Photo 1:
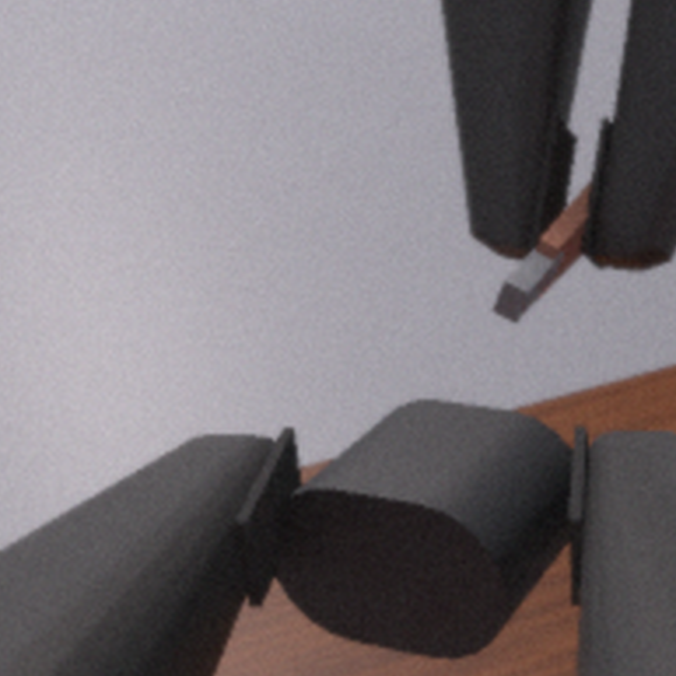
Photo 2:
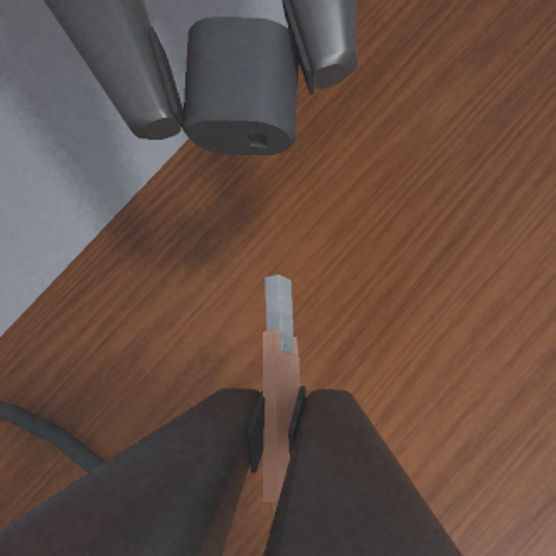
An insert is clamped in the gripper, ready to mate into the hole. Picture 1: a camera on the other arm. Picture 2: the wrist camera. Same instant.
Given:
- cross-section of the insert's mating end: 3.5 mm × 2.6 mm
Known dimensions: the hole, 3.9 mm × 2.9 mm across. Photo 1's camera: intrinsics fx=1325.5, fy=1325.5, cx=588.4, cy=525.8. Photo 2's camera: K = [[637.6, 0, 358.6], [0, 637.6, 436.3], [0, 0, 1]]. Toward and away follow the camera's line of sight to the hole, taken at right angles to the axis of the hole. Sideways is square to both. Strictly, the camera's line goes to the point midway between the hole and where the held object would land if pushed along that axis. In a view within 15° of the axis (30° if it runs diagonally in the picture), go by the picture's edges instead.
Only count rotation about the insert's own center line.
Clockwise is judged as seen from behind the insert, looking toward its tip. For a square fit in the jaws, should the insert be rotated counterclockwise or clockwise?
Clockwise
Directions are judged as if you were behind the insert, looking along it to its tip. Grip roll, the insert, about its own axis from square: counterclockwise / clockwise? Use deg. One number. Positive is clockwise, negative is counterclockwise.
-25
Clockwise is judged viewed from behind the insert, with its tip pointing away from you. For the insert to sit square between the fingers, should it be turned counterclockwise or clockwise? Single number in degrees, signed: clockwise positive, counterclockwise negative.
+25
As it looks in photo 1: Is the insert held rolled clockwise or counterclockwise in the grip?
Clockwise
